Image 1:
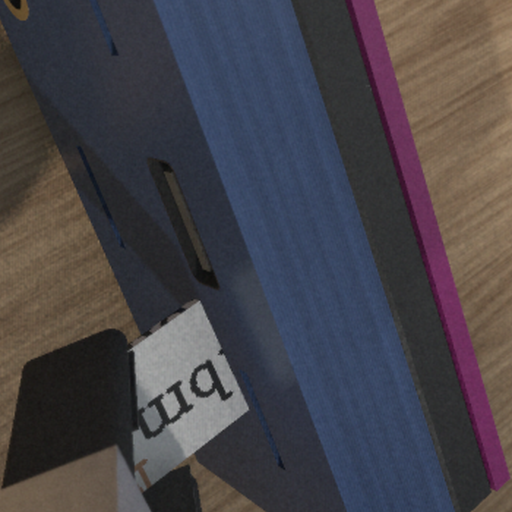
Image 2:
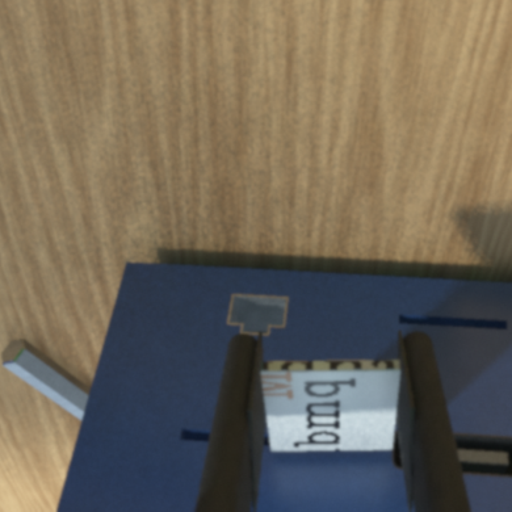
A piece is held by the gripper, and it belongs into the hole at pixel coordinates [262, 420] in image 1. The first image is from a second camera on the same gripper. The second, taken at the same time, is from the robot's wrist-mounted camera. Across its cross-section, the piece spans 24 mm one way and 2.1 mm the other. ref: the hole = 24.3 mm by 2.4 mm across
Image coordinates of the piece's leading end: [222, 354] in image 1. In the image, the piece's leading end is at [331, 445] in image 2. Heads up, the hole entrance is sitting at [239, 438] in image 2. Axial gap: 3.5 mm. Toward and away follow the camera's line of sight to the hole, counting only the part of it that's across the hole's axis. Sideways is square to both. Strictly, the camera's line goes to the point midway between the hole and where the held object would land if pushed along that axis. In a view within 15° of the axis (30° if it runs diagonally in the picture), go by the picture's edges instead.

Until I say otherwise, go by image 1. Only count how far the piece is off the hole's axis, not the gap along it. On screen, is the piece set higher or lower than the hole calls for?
higher

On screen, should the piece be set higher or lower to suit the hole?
lower

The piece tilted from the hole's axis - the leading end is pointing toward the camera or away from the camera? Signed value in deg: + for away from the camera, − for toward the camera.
0.0

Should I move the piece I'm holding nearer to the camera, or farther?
I should move it farther.

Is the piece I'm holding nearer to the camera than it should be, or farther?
It's nearer than it should be.

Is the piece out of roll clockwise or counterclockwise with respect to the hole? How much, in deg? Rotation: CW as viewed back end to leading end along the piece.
counterclockwise, 4.6 degrees

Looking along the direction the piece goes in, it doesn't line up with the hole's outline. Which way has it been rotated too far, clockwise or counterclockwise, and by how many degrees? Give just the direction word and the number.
counterclockwise 4.6

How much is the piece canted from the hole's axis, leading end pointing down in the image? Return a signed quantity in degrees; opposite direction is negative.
0.0

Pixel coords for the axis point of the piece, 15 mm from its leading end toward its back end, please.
[158, 401]

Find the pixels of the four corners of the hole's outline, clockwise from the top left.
[238, 368], [246, 373], [286, 470], [278, 465]

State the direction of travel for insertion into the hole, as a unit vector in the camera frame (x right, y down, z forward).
[0.80, -0.49, 0.35]

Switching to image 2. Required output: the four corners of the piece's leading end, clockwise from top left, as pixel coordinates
[271, 441], [391, 440], [392, 450], [271, 451]

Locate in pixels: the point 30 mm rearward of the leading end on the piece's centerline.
[330, 371]

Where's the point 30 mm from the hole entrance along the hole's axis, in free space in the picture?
[225, 365]

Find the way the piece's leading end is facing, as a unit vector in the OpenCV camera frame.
[0.02, 0.68, 0.73]

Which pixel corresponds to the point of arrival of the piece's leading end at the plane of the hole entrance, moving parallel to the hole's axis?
[331, 453]

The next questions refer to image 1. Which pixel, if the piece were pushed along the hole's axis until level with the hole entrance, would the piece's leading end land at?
[236, 343]
